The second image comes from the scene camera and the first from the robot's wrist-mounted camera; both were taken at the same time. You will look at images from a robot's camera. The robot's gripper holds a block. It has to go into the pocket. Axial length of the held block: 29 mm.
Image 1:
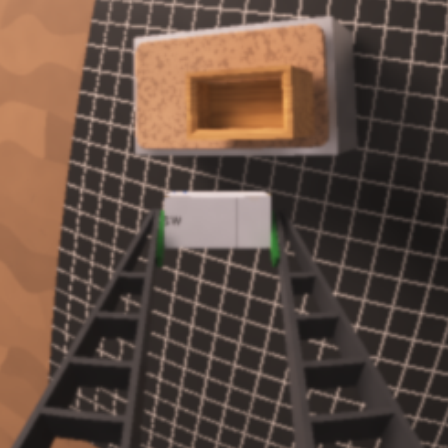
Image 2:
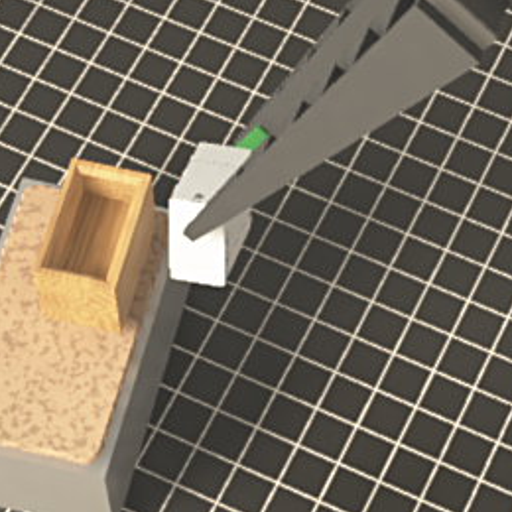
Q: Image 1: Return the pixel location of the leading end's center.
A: (217, 214)
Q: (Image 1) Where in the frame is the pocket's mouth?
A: (236, 103)
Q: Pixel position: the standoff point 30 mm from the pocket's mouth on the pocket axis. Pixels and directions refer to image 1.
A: (199, 101)
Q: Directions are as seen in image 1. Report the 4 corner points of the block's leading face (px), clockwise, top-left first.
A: (172, 191), (262, 191), (262, 236), (172, 236)
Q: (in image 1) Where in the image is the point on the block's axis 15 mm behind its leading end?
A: (217, 218)
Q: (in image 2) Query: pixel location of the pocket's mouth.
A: (92, 222)
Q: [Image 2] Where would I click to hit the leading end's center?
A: (211, 251)
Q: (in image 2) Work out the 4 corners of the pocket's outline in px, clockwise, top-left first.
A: (80, 170), (136, 182), (105, 276), (47, 264)
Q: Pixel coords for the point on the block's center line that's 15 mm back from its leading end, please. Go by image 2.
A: (211, 211)
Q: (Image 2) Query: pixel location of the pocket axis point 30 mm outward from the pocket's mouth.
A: (84, 173)
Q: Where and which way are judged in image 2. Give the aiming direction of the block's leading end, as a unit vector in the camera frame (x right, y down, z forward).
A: [-0.04, 0.81, 0.58]
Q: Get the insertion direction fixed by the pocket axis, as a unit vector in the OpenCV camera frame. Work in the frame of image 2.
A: [-0.03, 0.48, 0.88]
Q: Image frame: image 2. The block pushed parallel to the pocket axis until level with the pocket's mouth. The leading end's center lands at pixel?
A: (212, 263)
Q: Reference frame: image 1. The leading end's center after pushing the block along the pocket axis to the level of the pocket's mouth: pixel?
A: (226, 211)
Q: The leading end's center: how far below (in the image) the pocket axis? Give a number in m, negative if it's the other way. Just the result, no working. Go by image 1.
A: 0.0391
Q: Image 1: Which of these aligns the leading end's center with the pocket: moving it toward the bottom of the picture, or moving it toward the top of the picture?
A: up
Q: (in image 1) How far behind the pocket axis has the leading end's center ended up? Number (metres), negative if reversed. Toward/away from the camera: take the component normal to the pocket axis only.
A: 0.0112
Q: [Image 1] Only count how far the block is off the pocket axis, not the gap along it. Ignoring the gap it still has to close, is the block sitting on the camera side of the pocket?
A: No
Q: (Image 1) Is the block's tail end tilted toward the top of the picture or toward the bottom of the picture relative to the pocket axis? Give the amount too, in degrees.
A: up, 1.2°
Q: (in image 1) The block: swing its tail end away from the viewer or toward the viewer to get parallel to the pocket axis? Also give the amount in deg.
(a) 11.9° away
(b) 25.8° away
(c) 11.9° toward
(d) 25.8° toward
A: b
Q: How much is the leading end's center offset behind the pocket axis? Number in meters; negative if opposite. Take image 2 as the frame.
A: -0.0194
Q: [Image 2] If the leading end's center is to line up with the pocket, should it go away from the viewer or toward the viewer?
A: away
